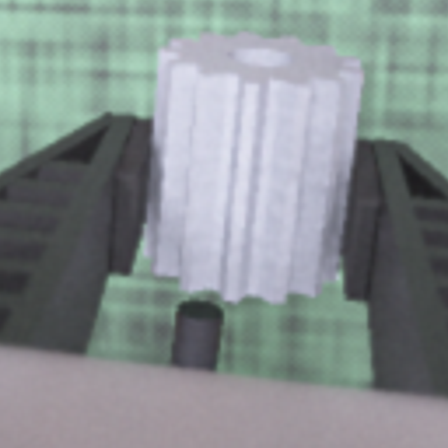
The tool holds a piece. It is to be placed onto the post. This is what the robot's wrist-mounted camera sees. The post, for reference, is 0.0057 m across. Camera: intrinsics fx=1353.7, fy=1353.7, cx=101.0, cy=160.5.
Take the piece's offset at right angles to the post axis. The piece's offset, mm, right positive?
4 mm

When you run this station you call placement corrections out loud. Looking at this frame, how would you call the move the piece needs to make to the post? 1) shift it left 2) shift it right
1

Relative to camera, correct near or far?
Far

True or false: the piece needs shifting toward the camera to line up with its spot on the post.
False

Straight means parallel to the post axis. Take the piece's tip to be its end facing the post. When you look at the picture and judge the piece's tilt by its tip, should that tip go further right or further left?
The tip should go further left.
